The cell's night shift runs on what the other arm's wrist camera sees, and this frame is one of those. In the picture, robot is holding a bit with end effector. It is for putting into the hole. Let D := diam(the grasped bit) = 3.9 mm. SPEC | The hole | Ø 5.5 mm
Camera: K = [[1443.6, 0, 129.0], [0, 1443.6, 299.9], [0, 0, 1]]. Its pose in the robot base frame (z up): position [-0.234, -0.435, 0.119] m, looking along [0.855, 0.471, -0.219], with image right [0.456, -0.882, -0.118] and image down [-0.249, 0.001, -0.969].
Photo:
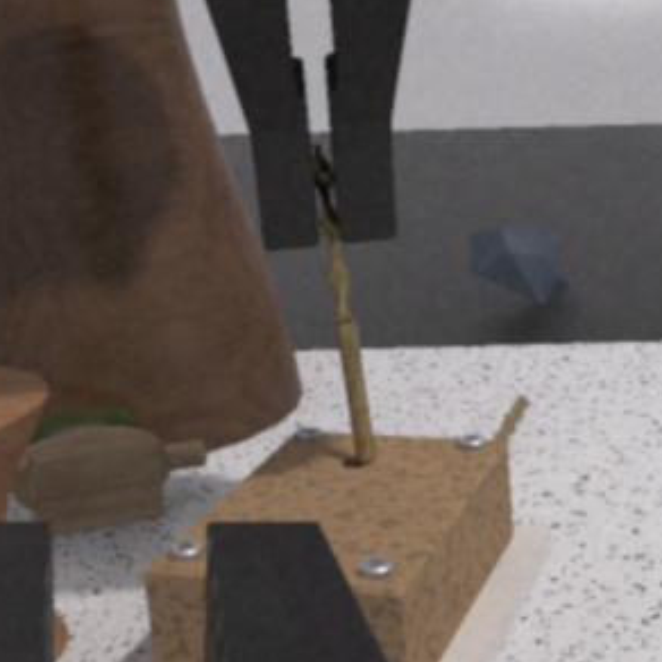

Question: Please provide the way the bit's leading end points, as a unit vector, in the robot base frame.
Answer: [-0.10, -0.11, -0.99]

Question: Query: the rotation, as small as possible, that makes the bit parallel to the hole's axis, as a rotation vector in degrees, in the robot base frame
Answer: [6, -6, 0]

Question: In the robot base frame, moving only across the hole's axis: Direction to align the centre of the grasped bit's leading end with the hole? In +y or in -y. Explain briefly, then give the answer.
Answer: Move right ≈ -2.2 mm, along [0.34, -0.94, 0.00]
Move away from the camera ≈ 0.1 mm, along [0.94, 0.34, 0.00]
y: -2.2 × -0.94 + 0.1 × 0.34 = 2.1 mm
Answer: +y

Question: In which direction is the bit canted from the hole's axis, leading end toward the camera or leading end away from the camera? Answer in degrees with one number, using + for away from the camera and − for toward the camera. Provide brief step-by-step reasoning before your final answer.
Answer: If it were straight, the bit would be seen about 70° from end-on
It's seen about 78° from end-on
Its back end leans 78 - 70 = 8° away from the camera, so its leading end points toward the camera
Answer: -8
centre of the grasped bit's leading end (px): (366, 460)
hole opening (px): (355, 463)
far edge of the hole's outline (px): (354, 458)
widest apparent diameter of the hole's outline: 29 px
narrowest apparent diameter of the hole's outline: 10 px
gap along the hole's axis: 0.4 mm
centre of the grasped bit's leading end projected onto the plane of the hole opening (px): (367, 462)
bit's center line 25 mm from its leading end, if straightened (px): (355, 332)
